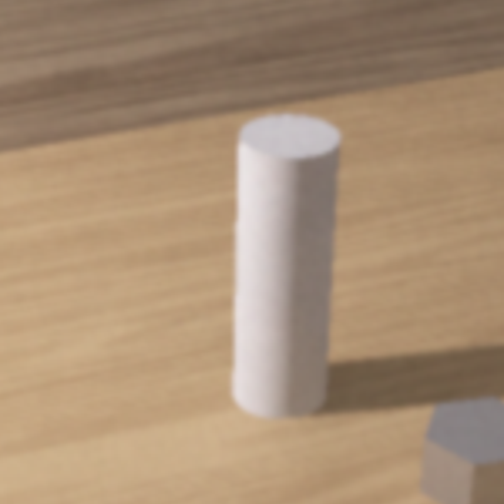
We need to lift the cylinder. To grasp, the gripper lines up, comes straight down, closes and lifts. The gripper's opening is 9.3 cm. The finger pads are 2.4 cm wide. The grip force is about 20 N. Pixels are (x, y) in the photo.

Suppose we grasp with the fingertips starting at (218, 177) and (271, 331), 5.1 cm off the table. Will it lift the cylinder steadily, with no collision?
Yes
